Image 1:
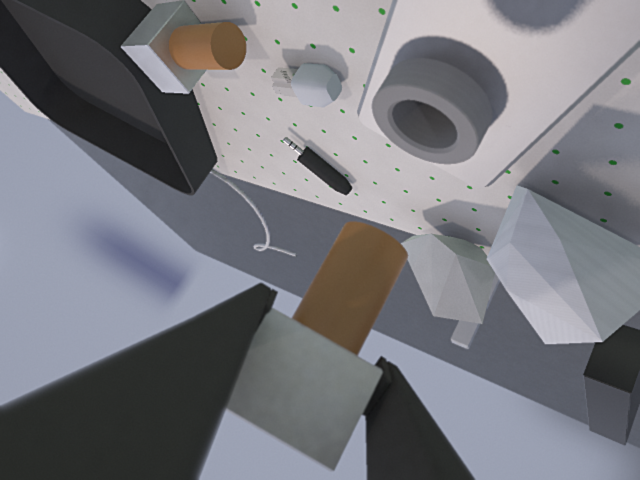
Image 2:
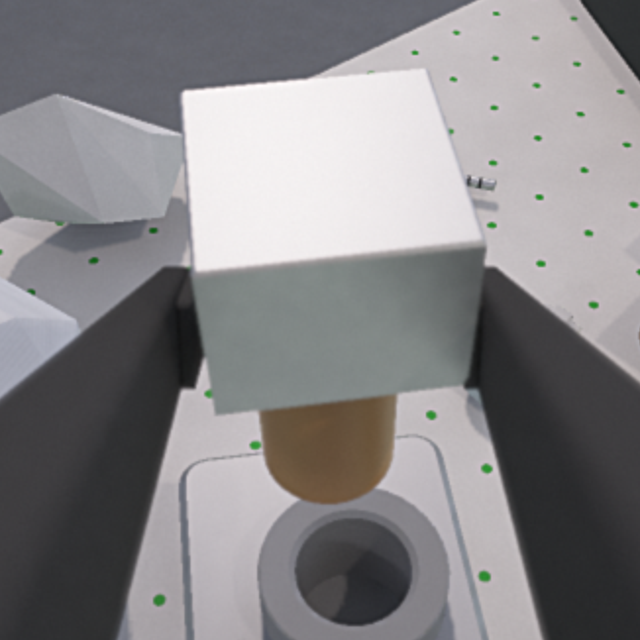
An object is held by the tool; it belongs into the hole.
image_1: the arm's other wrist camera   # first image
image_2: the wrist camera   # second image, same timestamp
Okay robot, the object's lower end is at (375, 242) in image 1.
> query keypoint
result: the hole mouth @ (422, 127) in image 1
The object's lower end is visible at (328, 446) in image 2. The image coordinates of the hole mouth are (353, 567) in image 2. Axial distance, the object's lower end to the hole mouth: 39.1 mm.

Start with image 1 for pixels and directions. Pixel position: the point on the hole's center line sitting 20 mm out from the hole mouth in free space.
(392, 180)
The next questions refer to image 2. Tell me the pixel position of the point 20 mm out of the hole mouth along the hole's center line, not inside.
(355, 510)
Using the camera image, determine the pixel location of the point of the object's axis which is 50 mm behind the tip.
(322, 208)
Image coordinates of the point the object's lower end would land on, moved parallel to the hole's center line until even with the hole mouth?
(328, 567)
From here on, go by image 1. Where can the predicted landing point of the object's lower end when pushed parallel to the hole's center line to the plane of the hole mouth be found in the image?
(434, 135)
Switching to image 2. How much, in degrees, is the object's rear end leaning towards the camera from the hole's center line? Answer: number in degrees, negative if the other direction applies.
+1
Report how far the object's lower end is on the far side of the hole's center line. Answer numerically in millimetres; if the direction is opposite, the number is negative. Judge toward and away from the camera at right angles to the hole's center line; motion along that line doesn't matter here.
-0.2
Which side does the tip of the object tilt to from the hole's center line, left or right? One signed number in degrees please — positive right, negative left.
+1
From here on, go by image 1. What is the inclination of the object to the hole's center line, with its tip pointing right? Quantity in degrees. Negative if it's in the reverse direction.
-1
